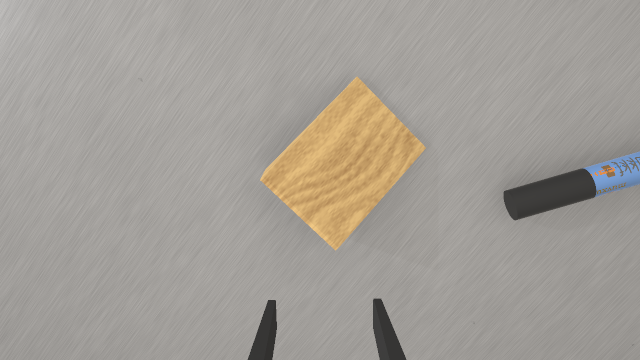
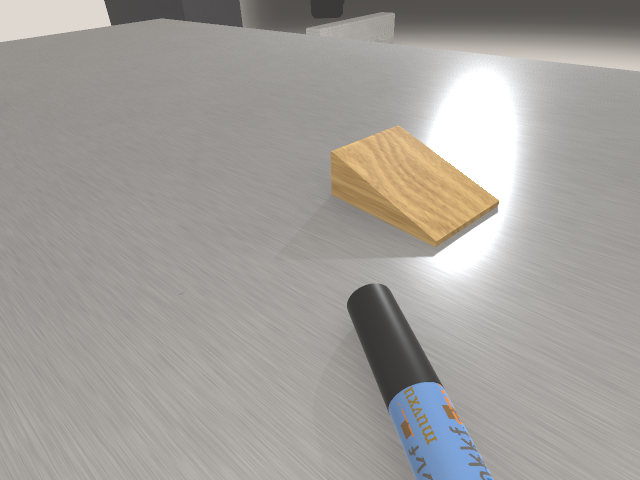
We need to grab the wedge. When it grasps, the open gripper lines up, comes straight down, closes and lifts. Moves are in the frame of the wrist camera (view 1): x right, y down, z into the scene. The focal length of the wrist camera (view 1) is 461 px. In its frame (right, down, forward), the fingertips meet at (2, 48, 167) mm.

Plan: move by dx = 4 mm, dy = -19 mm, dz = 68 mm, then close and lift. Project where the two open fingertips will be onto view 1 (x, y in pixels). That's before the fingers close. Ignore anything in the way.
(297, 237) and (366, 236)

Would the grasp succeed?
No.

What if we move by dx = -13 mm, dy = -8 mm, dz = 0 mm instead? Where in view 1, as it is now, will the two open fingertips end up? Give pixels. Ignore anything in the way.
(239, 291) and (336, 289)

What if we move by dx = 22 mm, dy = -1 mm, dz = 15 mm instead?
(335, 299) and (424, 297)
